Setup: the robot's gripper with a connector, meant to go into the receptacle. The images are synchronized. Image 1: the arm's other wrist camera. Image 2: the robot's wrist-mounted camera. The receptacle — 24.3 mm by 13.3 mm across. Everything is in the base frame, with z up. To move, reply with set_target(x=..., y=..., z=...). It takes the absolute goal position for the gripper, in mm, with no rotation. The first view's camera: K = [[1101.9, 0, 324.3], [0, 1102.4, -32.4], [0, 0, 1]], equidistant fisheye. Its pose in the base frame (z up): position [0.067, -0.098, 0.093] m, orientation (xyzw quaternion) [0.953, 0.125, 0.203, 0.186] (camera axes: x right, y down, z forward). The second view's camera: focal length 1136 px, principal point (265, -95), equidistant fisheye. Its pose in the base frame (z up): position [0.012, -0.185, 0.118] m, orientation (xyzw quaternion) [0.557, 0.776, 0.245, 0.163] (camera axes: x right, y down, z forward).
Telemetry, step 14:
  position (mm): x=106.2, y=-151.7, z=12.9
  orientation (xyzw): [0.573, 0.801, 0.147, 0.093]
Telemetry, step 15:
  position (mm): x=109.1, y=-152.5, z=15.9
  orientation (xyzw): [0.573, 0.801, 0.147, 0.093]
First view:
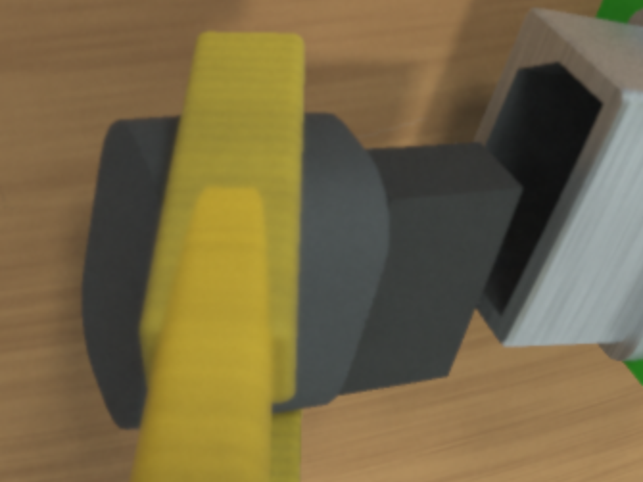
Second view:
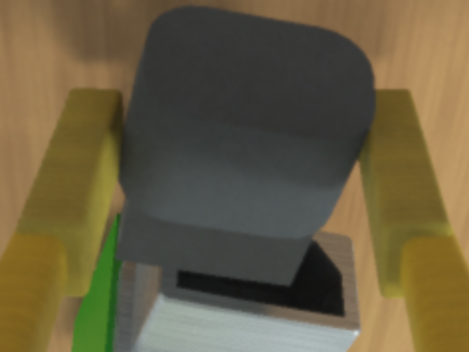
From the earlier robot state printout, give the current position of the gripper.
x=109.1, y=-152.5, z=15.9
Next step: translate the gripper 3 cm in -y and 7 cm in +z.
set_target(x=109.1, y=-182.5, z=85.9)
